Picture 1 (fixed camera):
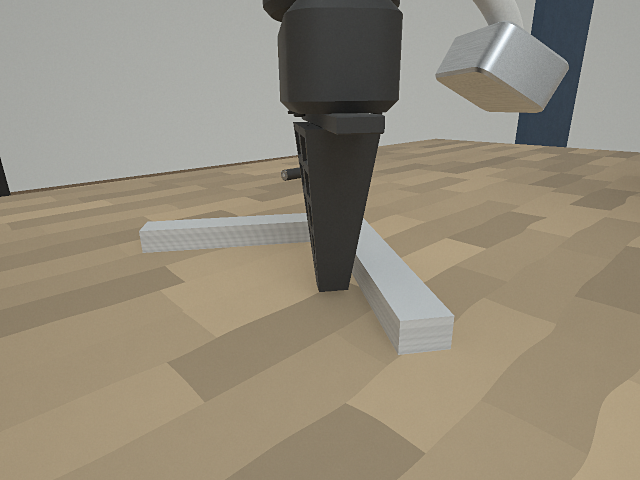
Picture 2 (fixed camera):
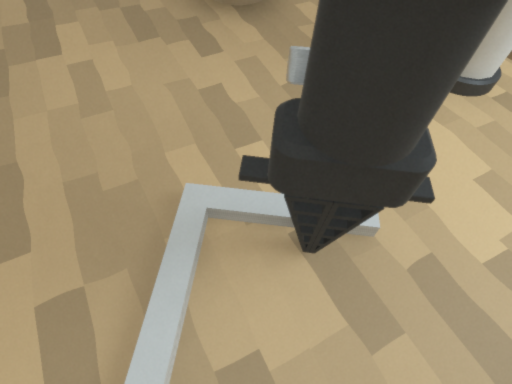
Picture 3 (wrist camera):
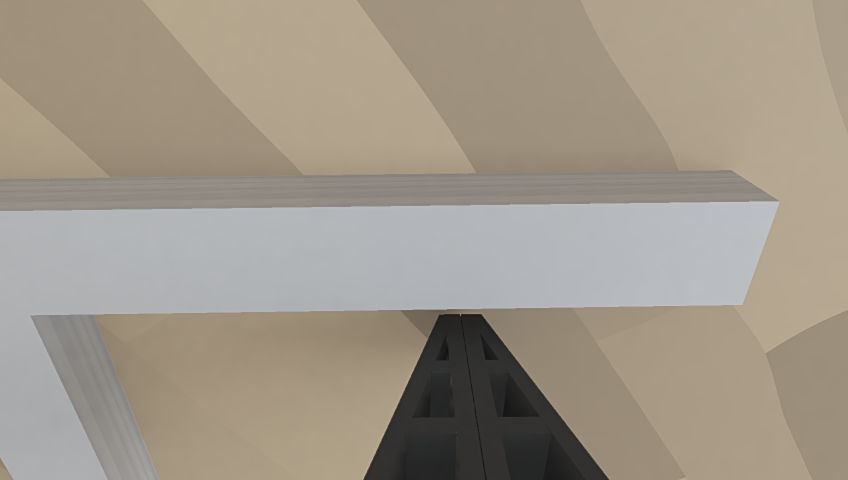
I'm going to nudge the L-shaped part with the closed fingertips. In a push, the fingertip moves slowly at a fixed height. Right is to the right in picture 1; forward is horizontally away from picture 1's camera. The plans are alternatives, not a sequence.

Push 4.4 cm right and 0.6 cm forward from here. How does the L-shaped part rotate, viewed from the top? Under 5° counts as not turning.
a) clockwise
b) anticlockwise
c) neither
b

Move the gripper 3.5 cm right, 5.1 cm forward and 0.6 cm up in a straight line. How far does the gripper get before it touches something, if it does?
About 1.3 cm

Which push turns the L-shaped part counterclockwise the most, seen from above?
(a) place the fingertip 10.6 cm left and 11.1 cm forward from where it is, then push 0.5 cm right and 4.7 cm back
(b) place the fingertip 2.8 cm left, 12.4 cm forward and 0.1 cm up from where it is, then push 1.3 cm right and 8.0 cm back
(a)

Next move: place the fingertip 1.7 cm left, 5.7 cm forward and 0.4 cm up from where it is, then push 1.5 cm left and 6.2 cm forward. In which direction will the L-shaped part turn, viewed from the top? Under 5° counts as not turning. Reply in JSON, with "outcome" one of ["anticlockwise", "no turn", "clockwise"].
{"outcome": "no turn"}

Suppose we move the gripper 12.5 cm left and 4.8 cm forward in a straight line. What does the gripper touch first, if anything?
Nothing

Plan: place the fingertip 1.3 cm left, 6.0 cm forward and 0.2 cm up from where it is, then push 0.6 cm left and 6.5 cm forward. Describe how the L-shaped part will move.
It slides along with almost no turn.

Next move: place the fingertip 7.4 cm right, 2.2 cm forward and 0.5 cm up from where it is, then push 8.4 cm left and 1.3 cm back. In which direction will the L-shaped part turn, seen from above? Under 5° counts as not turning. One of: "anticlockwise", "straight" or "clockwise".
clockwise

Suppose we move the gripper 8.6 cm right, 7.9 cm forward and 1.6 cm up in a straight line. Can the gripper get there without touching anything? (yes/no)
no

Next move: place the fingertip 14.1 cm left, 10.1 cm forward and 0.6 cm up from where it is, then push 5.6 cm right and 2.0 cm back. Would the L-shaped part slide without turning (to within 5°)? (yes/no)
no

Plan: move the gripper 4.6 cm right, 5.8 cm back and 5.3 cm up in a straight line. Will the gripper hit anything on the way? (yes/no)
no
